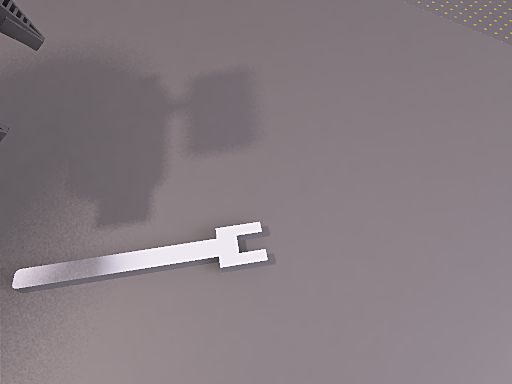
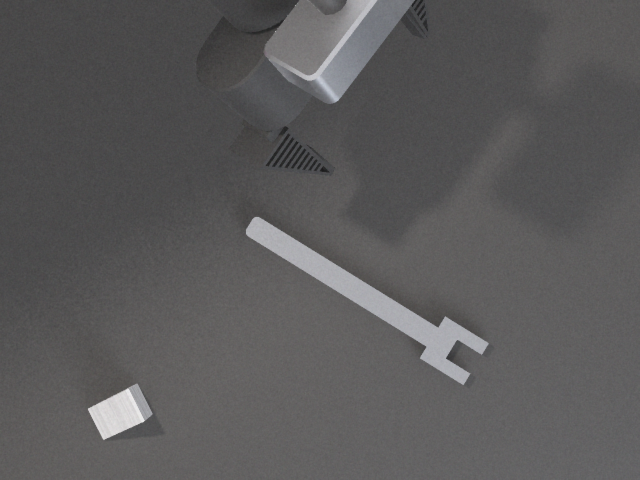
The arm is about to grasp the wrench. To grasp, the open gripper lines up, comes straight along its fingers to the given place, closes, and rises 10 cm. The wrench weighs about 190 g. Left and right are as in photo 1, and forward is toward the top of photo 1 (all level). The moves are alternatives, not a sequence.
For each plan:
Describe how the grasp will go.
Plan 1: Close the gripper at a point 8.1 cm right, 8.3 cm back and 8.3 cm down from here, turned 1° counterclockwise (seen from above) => It's held firmly, and lifts cleanly.
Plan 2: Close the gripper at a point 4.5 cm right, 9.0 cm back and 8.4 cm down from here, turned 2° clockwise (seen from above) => It's held firmly, and lifts cleanly.
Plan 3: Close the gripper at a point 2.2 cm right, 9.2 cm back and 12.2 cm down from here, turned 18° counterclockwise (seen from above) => A finger hits the table on the way in.
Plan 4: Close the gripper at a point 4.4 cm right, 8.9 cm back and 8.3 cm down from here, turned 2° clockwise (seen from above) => It's held firmly, and lifts cleanly.
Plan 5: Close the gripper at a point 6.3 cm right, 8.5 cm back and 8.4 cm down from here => It's held firmly, and lifts cleanly.
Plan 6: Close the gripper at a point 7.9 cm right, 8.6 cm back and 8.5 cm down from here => It's held firmly, and lifts cleanly.
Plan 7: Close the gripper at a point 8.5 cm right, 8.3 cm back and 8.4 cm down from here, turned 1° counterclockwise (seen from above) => It's held firmly, and lifts cleanly.
